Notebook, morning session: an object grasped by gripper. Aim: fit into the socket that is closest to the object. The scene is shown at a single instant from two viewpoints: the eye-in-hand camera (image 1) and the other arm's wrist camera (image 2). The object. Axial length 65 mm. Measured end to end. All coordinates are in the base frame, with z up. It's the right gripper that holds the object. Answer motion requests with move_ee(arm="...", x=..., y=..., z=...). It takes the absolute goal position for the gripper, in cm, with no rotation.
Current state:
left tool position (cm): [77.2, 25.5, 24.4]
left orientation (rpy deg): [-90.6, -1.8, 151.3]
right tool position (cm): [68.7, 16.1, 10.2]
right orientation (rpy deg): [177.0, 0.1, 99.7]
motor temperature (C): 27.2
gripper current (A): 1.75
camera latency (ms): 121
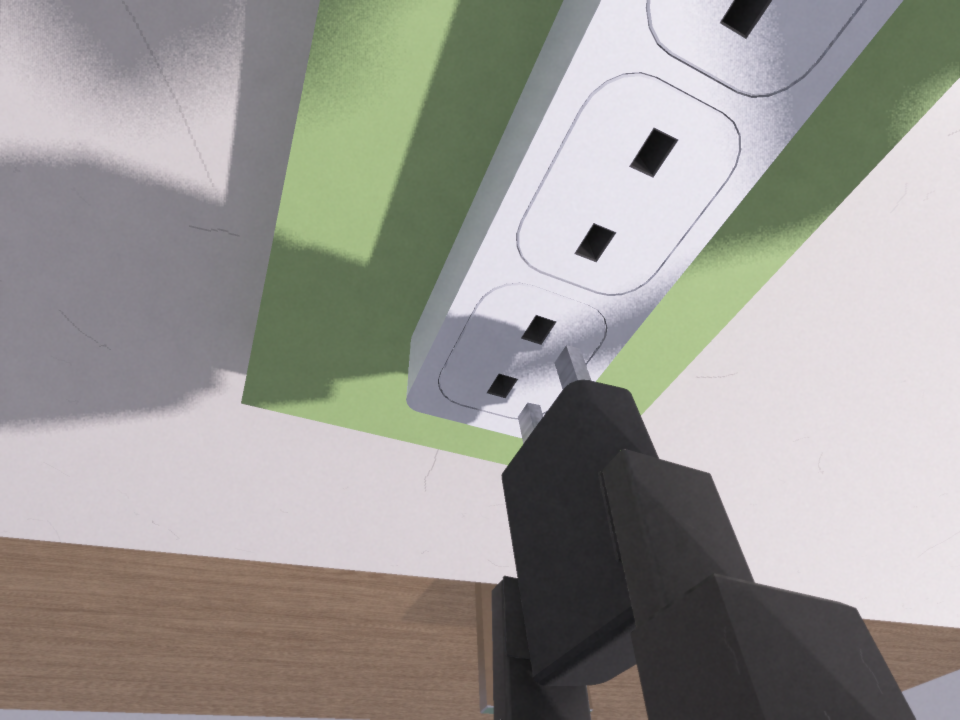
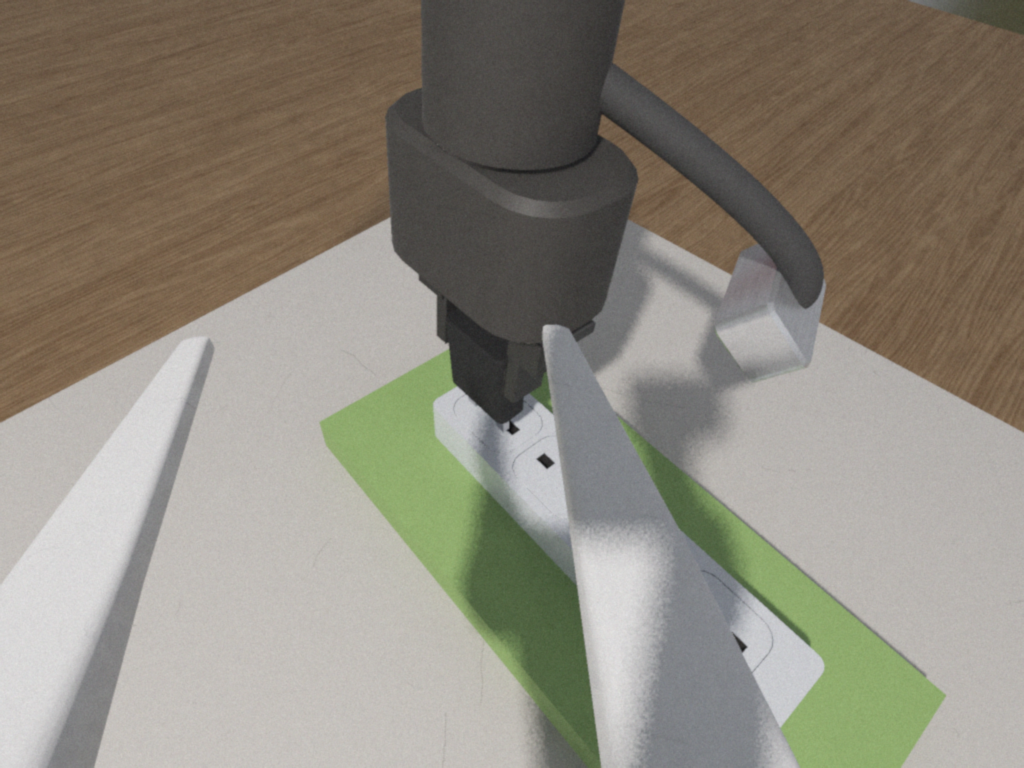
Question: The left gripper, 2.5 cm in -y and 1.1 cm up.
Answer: move_ee(arm="left", x=77.2, y=23.0, z=25.5)
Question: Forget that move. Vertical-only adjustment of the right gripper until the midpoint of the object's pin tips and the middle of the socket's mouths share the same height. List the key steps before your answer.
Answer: Now at [68.7, 16.1, 10.2]
Move by [0.0, 0.0, -0.7]
x: 68.7 + 0.0 = 68.7
y: 16.1 + 0.0 = 16.1
z: 10.2 - 0.7 = 9.5
Final answer: move_ee(arm="right", x=68.7, y=16.1, z=9.5)
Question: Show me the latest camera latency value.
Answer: 121 ms
